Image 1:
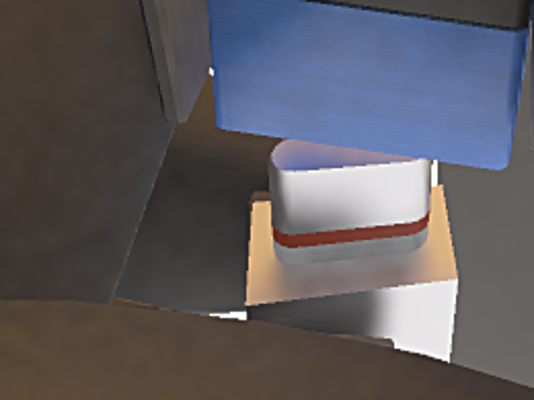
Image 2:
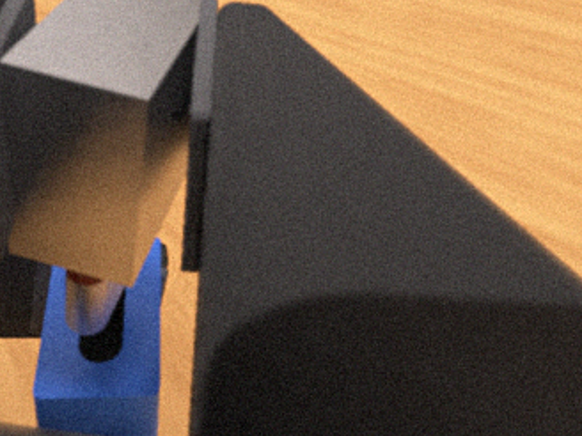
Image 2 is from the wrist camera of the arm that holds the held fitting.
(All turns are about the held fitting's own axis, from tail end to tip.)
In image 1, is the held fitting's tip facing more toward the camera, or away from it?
toward
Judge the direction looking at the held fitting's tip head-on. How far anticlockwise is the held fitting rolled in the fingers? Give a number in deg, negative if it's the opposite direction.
14
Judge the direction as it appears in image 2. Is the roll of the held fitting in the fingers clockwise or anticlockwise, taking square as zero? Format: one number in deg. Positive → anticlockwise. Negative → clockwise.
-14
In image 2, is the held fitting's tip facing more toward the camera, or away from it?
away
